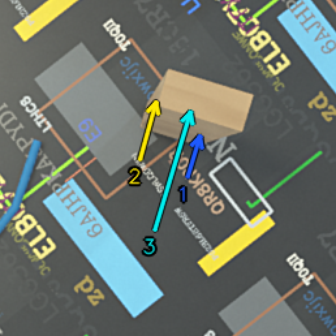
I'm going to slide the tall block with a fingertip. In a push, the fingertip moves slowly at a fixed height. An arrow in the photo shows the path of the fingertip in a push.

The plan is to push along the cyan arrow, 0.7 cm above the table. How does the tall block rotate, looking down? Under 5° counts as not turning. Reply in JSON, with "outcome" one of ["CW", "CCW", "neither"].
{"outcome": "CCW"}
